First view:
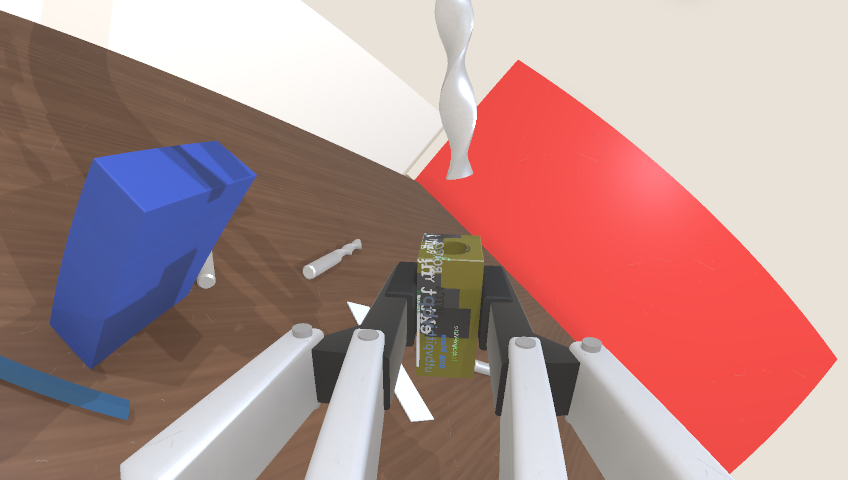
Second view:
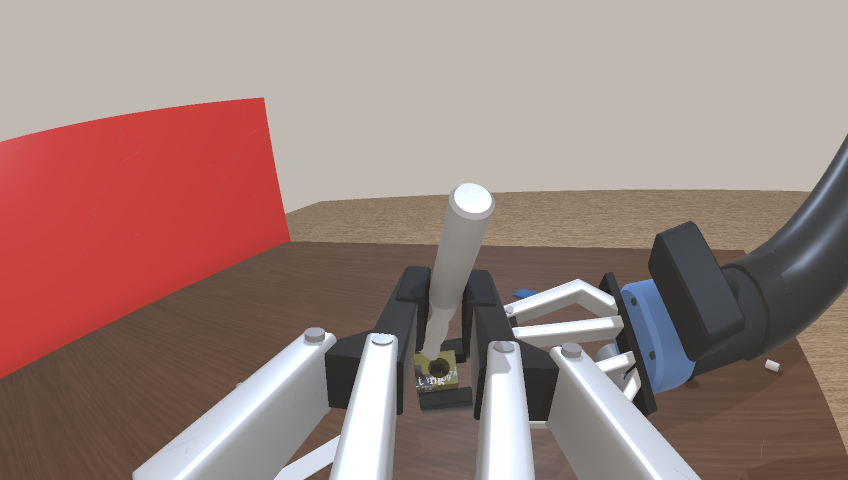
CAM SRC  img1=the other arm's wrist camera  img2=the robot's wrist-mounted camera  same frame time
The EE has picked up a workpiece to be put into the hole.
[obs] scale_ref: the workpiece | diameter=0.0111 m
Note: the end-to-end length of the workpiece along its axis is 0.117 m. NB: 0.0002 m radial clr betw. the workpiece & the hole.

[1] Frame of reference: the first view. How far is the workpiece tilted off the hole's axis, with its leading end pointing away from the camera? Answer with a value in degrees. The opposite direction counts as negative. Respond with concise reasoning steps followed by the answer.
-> If it were straight, the workpiece would be seen about 80° from end-on
It's seen about 74° from end-on
Its rear end leans 80 - 74 = 6° nearer to the camera, so its leading end points further from the camera
Answer: 6

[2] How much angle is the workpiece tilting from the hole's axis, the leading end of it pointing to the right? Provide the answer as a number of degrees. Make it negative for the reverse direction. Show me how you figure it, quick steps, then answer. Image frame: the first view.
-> Leading end at (459, 175)
30 mm back along its center line: (456, 76)
If it were straight, that would be at (463, 76)
The difference has a component of 6.1 px to the left
At about 3.44 px/mm, that's 6.1 / 3.44 = 1.8 mm
Its rear end leans asin(1.8 / 30) = 3° that way, so its leading end points to the right
Answer: 3

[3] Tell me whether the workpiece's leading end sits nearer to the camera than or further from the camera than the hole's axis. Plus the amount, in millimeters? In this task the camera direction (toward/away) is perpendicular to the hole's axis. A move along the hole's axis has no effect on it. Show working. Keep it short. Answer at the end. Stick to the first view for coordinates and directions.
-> The first view: leading end at (459, 175), hole at (451, 247)
The second view: leading end at (427, 352), hole at (439, 367)
Let g be the gap along the axis, d the offset away from the first view's camera, and s the offset to the right in the first view
s ≈ 1.5 mm
In the first view it looks 22.1 mm out along the axis: 0.94 g + 0.35 d = 22.1
In the second view it looks -6.0 mm across the axis (right is positive): -0.99 d - 0.15 s = -6.0
Solving: g = 21.3 mm, d = 5.8 mm
Answer: 5.8 mm further

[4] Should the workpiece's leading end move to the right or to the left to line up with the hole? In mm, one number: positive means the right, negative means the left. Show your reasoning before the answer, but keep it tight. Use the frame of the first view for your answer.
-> Leading end at (459, 175), hole at (451, 247)
Gap along the axis ≈ 21.4 mm
Pushed straight in, it lands at (456, 241)
Its miss has a component of 4.7 px to the right
Scale that way ≈ 3.19 px/mm
Offset = 4.7 / 3.19 = 1.5 mm
Answer: -1.5
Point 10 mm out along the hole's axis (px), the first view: (453, 216)
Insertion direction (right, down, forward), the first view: [-0.02, 0.94, 0.34]
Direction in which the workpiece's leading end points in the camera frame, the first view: [0.05, 0.91, 0.42]
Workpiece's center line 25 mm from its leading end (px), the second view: (432, 335)
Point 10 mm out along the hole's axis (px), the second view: (439, 361)
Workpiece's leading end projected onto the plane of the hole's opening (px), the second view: (427, 366)
